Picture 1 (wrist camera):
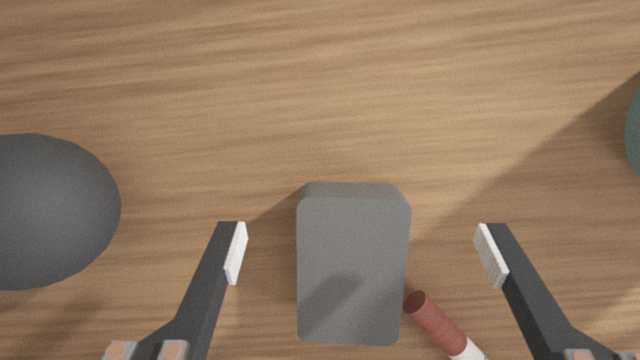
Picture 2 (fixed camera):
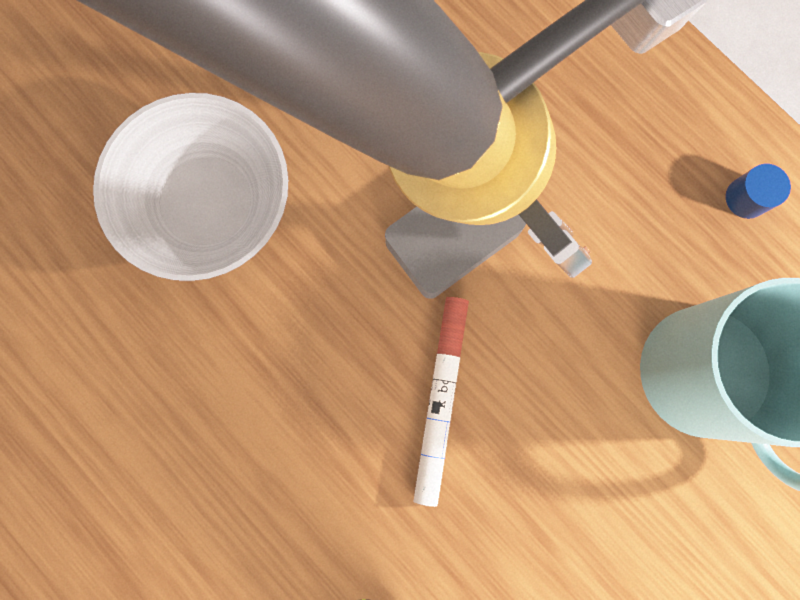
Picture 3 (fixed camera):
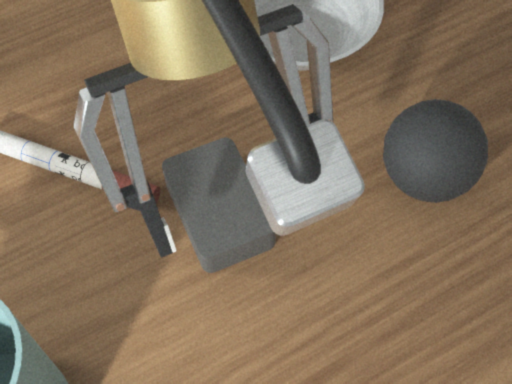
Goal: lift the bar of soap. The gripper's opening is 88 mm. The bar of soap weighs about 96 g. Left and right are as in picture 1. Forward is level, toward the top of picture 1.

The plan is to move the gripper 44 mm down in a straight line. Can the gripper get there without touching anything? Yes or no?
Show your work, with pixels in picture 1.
Path of the gripper's tip: (359, 230) to (352, 192)
Height above the table: 58 mm to 14 mm
Nothing is in the way.
Answer: Yes
